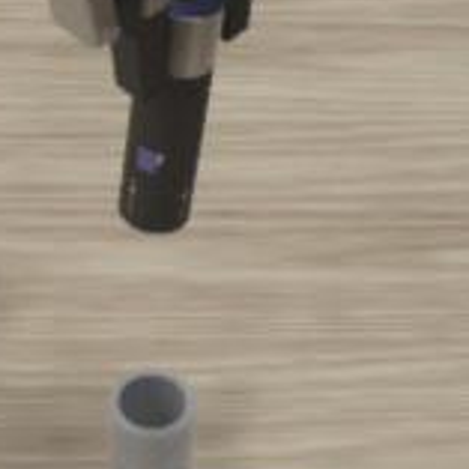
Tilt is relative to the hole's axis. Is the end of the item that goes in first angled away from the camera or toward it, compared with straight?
toward

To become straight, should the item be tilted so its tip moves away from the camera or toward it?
It should be tilted so its tip moves away from the camera.

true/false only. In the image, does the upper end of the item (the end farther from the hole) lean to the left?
false

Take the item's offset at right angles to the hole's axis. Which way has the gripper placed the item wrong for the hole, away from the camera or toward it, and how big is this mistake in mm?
Away from the camera, 3.9 mm.

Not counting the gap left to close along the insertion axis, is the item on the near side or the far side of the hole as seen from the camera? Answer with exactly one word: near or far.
far

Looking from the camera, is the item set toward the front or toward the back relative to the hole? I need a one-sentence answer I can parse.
It is set toward the back.
